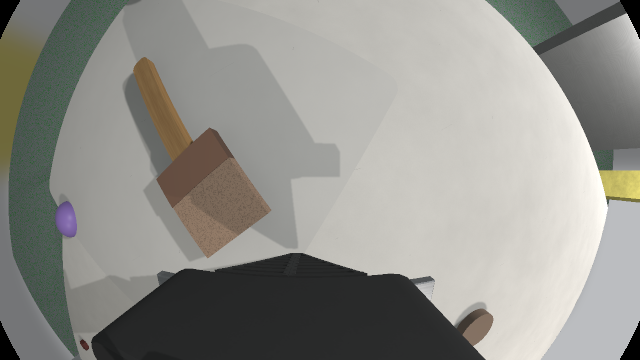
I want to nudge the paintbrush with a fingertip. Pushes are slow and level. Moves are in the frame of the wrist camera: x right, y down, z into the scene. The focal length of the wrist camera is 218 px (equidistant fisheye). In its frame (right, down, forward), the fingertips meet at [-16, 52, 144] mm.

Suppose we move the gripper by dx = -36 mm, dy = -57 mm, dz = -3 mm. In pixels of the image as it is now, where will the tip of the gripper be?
[242, 173]

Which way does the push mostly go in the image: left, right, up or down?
up

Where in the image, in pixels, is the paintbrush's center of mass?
[186, 158]

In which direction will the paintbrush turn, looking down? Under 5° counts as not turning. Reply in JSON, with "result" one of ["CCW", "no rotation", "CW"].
{"result": "CCW"}

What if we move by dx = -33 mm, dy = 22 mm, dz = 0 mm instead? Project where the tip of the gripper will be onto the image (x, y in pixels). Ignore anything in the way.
[253, 281]

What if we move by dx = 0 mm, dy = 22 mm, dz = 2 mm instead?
[298, 283]
